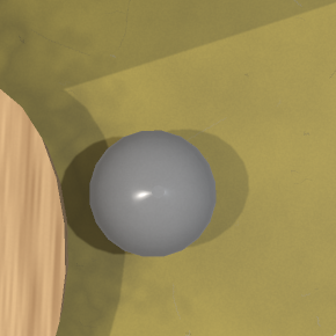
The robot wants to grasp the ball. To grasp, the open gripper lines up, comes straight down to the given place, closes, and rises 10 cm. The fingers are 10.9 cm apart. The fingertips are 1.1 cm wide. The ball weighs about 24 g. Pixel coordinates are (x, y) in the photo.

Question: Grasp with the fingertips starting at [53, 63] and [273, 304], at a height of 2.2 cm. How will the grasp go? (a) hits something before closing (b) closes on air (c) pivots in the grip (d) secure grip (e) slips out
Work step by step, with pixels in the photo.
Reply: Way in: clear.
The fingers overlap it by 2.1 cm from their tips.
Width at the pads: 4.1 cm
Once gripped, the pads press on it about 10° from head-on.
Weight: about 24 g
Center of mass: [152, 193], 0.5 cm horizontally from the middle of where it's gripped
The pads can hold that.
Answer: d
